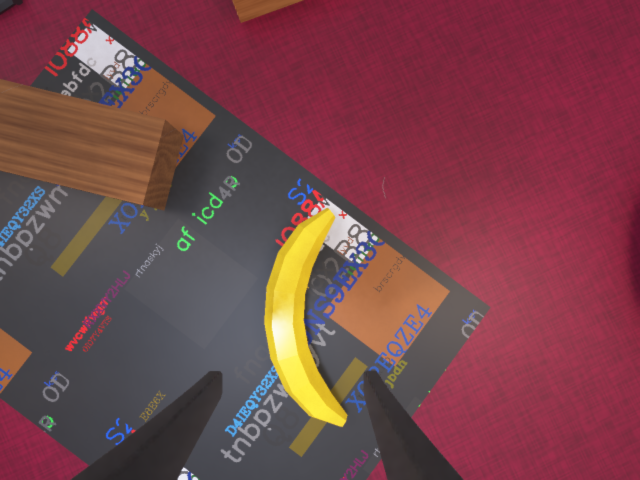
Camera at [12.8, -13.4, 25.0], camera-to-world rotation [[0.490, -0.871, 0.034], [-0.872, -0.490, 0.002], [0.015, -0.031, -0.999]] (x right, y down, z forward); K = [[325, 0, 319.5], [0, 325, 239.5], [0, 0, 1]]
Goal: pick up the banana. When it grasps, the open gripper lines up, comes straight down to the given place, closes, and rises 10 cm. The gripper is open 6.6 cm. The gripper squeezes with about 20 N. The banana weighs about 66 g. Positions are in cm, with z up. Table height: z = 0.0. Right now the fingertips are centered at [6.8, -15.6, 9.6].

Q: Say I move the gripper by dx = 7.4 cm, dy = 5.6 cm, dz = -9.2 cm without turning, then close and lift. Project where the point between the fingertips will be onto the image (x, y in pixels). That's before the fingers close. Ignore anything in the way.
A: [284, 211]

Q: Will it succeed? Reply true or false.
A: false

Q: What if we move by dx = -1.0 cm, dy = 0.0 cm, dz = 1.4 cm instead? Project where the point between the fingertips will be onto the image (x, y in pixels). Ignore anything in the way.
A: [279, 418]

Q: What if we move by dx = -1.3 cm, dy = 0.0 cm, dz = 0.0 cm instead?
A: [279, 407]

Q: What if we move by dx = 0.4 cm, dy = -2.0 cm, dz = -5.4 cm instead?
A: [329, 357]

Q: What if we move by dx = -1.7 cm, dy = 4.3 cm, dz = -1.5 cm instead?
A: [205, 359]
